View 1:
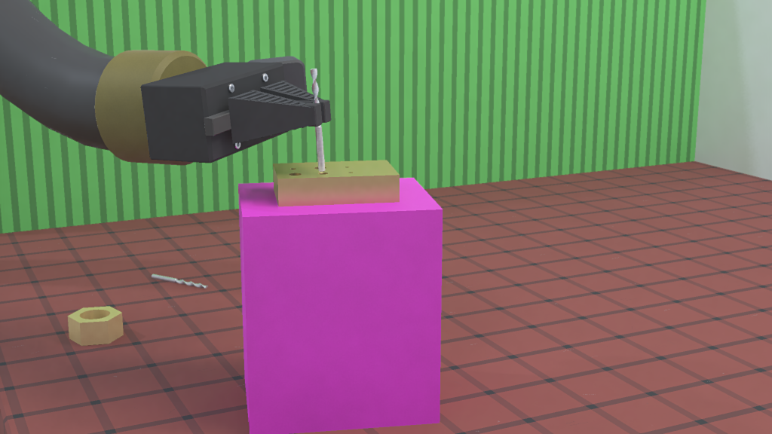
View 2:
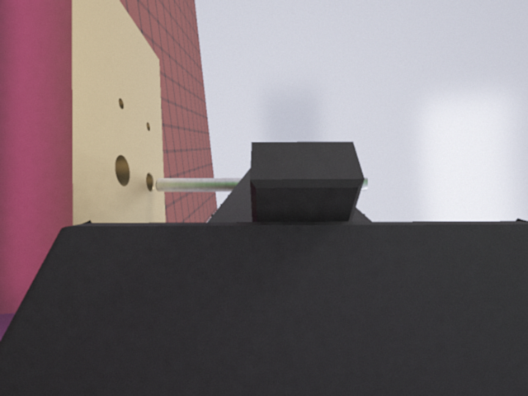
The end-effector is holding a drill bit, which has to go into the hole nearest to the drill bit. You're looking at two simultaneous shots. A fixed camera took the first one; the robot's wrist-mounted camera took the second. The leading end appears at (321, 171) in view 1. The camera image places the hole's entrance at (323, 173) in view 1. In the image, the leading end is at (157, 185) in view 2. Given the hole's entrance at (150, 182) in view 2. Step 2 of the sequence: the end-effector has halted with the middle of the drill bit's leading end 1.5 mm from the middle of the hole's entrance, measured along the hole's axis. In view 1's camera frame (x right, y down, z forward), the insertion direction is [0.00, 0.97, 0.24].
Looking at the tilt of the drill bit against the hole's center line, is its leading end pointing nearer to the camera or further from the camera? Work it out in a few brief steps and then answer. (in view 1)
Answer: If it were straight, the drill bit would be seen about 78° from end-on
It's seen about 76° from end-on
Its tail end leans 78 - 76 = 2° nearer to the camera, so its leading end points further from the camera
=> Further
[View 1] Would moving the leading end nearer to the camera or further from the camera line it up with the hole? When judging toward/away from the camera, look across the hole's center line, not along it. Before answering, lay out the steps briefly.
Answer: View 1: leading end at (321, 171), hole at (323, 173)
View 2: leading end at (157, 185), hole at (150, 182)
Let g be the gap along the axis, d the offset away from view 1's camera, and s the offset to the right in view 1
s ≈ -0.6 mm
In view 1 it looks 1.2 mm out along the axis: 0.98 g + 0.2 d = 1.2
In view 2 it looks 1.8 mm out along the axis: 0.93 g - 0.34 d + 0.11 s = 1.8
Solving: g = 1.5 mm, d = -1.4 mm
=> Further
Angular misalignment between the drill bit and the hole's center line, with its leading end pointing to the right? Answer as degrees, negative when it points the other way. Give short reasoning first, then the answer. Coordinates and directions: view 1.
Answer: Leading end at (321, 171)
50 mm back along its center line: (314, 82)
If it were straight, that would be at (320, 82)
The difference has a component of 6.1 px to the left
At about 1.82 px/mm, that's 6.1 / 1.82 = 3.4 mm
Its tail end leans asin(3.4 / 50) = 4° that way, so its leading end points to the right
=> 4
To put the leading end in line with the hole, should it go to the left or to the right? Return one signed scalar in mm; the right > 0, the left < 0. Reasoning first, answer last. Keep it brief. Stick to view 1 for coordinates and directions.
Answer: Leading end at (321, 171), hole at (323, 173)
Gap along the axis ≈ 1.5 mm
Pushed straight in, it lands at (322, 173)
Its miss has a component of 1.1 px to the left
Scale that way ≈ 1.78 px/mm
Offset = 1.1 / 1.78 = 0.6 mm
=> 0.6
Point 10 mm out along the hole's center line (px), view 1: (322, 155)
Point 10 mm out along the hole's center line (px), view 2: (186, 179)
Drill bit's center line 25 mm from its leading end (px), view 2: (248, 184)
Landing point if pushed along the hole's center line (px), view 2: (151, 185)
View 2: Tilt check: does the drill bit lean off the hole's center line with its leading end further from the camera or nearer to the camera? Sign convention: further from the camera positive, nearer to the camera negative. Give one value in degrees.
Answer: -1
